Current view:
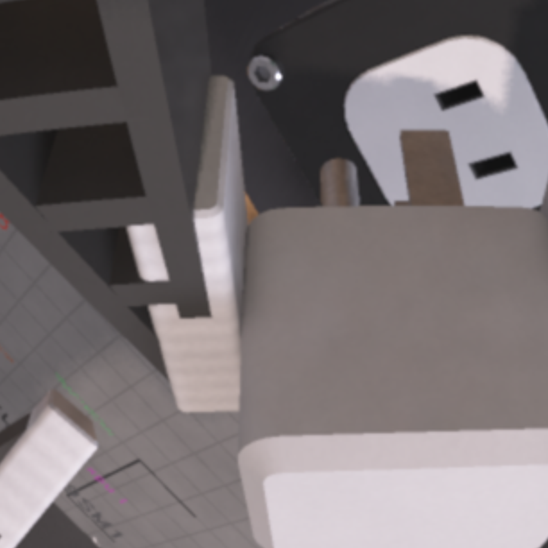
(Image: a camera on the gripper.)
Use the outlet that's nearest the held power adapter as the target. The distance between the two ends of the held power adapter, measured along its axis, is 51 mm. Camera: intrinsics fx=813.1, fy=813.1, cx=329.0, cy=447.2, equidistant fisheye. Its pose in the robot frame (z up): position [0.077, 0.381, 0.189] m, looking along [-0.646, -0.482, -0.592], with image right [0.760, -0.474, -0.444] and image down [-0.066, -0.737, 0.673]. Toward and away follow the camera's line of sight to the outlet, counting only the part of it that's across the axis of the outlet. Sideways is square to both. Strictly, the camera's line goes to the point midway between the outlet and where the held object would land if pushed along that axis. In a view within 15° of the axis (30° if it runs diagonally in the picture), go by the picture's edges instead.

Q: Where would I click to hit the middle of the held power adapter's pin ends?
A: (382, 168)
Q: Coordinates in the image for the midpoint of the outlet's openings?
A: (448, 139)
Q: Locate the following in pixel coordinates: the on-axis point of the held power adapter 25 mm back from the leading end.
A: (398, 311)
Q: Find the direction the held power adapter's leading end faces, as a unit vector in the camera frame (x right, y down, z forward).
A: [-0.03, -0.87, 0.49]
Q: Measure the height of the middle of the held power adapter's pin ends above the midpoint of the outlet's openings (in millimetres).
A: 23
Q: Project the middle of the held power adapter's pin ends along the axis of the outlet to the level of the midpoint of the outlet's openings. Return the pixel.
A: (441, 107)
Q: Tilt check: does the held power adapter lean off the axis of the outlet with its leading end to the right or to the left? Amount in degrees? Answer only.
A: 30.2° left
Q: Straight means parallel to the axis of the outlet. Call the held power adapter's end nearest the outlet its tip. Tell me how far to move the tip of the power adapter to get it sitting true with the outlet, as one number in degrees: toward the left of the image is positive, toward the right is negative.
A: -30.2°
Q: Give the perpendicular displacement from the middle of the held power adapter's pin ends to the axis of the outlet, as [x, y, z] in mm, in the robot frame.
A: [-1.4, -5.5, 0.0]
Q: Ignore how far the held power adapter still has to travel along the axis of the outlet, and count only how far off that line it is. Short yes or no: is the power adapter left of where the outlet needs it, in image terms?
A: Yes
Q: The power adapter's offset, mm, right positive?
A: -4 mm
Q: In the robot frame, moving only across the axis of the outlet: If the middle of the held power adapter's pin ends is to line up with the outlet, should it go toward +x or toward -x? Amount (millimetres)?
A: 1 mm -x
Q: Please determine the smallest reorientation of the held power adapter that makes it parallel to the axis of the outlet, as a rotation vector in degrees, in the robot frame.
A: [-25, -17, 0]
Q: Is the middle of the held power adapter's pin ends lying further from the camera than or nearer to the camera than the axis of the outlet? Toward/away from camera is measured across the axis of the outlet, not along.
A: Nearer
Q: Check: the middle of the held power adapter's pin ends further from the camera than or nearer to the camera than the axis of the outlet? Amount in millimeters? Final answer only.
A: 4 mm nearer
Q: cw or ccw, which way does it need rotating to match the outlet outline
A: ccw
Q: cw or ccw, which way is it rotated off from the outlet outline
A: cw
